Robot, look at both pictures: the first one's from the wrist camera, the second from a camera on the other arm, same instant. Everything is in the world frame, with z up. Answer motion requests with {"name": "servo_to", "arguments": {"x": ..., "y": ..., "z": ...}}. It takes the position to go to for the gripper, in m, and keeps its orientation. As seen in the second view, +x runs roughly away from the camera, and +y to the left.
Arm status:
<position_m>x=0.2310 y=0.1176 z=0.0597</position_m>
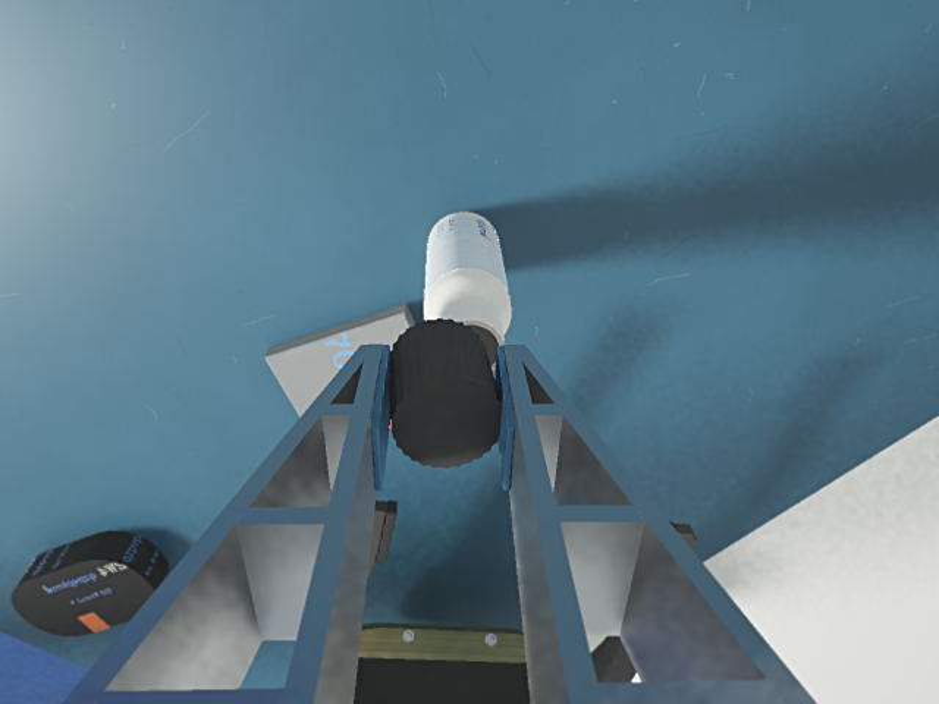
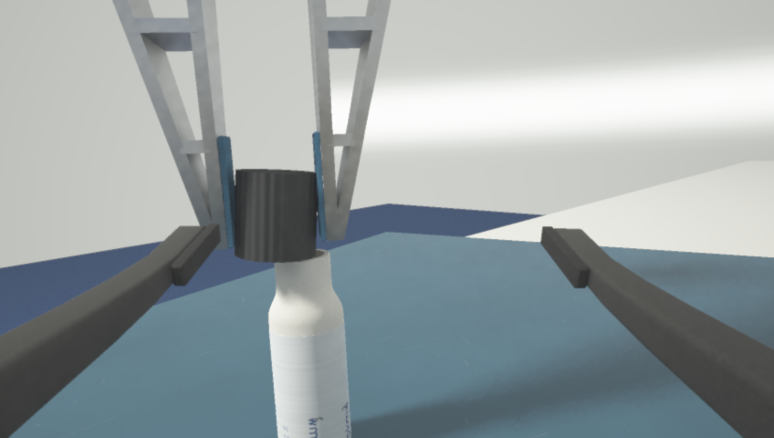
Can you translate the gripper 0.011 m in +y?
{"name": "servo_to", "arguments": {"x": 0.2310, "y": 0.1286, "z": 0.0597}}
